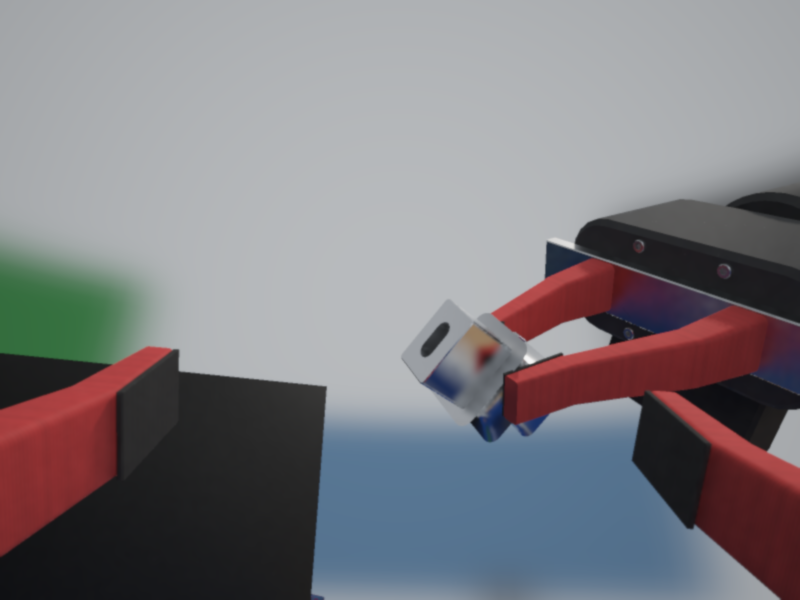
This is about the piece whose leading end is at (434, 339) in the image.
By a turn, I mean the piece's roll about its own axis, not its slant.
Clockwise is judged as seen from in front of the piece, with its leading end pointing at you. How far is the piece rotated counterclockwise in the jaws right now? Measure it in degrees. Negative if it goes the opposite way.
-8.5
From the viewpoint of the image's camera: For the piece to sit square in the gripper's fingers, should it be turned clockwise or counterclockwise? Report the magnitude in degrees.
counterclockwise, 8.5 degrees
